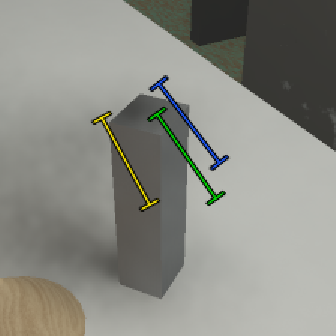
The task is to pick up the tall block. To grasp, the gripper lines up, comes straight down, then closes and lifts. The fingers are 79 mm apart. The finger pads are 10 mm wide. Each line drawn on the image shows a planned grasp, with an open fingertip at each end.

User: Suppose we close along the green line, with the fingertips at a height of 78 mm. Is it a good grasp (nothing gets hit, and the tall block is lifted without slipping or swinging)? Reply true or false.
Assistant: false
